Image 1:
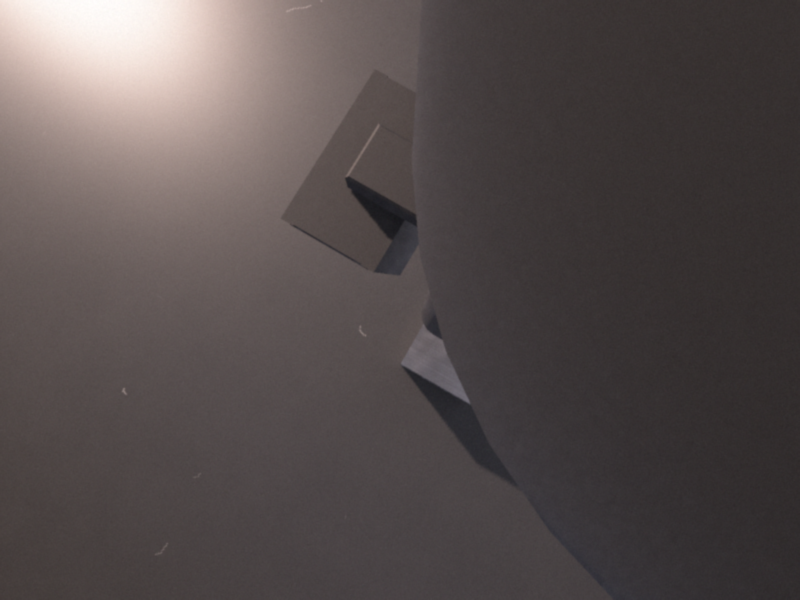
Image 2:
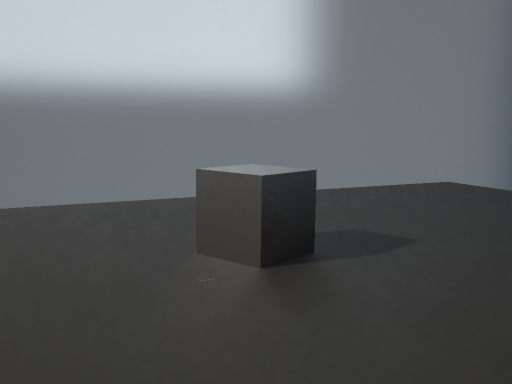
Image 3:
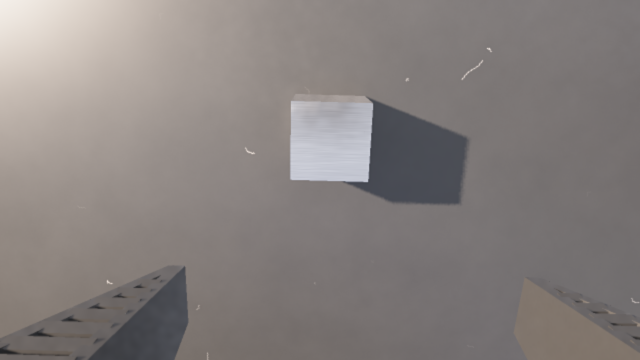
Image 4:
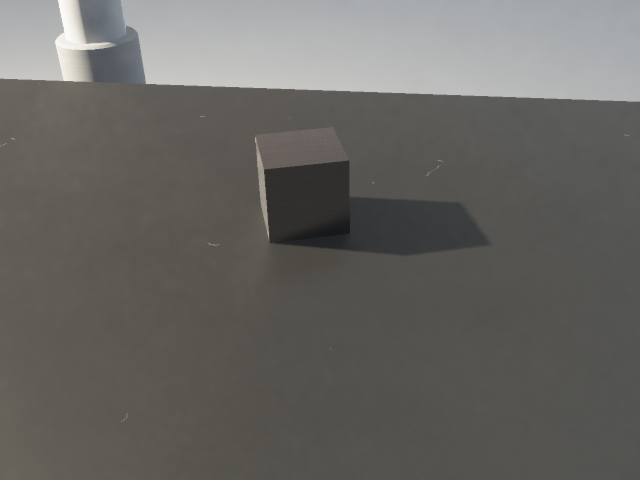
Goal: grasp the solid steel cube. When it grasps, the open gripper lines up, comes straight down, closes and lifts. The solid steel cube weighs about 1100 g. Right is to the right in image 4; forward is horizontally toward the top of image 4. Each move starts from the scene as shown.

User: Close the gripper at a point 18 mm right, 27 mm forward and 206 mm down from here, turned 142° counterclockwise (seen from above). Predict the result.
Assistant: It slips out as the fingers close.

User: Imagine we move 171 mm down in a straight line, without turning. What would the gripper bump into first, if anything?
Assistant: Nothing

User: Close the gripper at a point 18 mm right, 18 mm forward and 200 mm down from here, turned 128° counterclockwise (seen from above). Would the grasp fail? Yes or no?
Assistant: Yes

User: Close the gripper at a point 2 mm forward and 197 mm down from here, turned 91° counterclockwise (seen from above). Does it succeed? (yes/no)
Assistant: yes

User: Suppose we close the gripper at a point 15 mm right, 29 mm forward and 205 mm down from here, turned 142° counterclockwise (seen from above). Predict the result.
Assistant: It slips out as the fingers close.

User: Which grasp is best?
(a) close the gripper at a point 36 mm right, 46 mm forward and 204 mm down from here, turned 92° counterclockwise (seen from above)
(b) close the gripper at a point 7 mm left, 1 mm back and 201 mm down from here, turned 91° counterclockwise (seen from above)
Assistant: (b)

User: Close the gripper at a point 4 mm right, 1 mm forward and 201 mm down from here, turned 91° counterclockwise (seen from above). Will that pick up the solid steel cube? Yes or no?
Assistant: Yes

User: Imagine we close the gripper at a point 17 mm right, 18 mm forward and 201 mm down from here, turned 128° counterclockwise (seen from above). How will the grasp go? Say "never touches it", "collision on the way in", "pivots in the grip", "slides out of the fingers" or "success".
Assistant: slides out of the fingers

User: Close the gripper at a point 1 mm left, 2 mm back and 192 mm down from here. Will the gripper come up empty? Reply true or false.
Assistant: false

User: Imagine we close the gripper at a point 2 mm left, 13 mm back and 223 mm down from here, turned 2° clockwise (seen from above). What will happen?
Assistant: It's held firmly, and lifts cleanly.

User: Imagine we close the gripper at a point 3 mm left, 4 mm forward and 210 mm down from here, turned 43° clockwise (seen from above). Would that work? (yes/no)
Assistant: no

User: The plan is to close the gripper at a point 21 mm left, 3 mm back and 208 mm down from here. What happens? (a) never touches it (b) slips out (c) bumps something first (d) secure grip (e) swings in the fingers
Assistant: c
